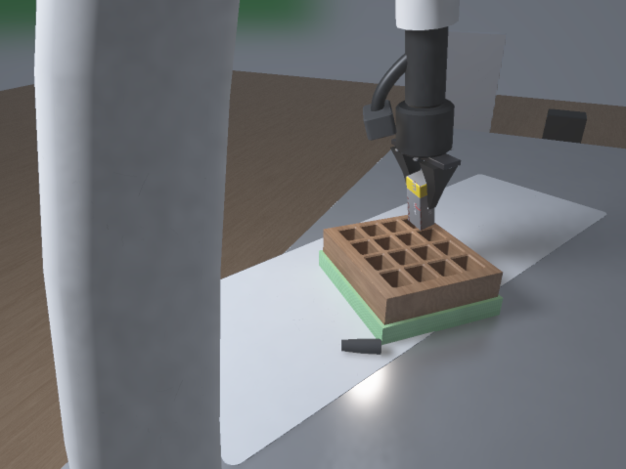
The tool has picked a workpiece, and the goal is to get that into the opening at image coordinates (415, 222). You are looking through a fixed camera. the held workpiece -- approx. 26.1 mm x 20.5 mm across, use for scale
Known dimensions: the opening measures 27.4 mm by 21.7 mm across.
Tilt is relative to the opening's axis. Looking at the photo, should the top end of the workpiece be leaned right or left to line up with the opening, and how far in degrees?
Right, 6°
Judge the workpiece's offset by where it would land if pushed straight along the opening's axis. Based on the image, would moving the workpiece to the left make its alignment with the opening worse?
No
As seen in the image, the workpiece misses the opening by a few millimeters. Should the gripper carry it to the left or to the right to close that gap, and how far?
To the left, 6.7 mm
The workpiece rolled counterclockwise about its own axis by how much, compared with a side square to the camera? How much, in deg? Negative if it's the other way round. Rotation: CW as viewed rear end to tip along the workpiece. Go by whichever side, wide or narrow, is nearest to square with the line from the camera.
35
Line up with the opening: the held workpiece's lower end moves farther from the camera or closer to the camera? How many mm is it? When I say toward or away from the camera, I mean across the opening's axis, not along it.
Can't tell exactly from this view: somewhere between 1.0 mm closer and 11.0 mm farther. I'd look again from closer, or from another side.
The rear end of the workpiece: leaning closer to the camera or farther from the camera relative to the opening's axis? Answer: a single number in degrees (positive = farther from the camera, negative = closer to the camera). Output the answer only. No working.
-15
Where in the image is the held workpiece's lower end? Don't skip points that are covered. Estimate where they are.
(421, 222)
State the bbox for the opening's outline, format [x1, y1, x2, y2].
[401, 216, 429, 228]
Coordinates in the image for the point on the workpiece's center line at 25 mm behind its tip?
(420, 205)
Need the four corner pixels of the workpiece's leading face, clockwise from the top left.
(408, 219), (421, 213), (434, 224), (420, 230)
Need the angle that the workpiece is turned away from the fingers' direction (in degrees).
11
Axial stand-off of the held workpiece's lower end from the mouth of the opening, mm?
4.9 mm
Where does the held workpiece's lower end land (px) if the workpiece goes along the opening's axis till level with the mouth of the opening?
(420, 225)
